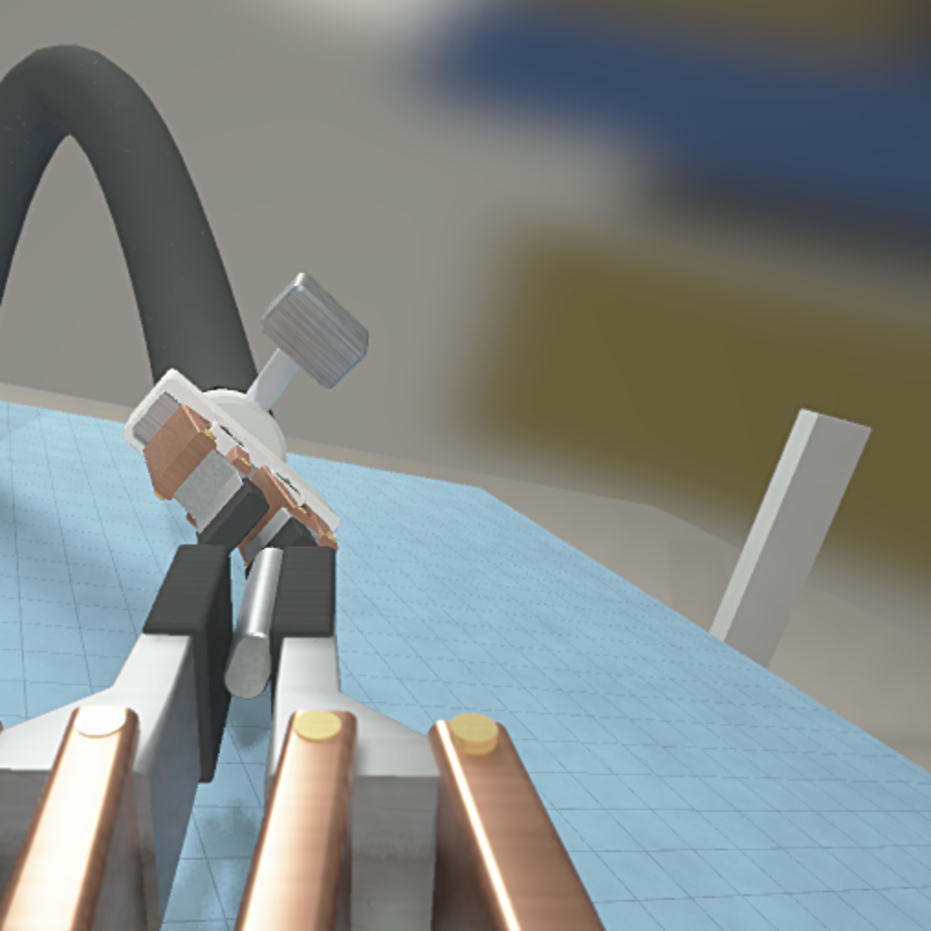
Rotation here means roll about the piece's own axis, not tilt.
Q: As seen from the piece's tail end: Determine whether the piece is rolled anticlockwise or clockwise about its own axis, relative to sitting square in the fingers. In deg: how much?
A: clockwise, 20°
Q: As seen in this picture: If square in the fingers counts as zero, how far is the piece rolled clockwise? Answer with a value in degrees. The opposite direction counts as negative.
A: 20
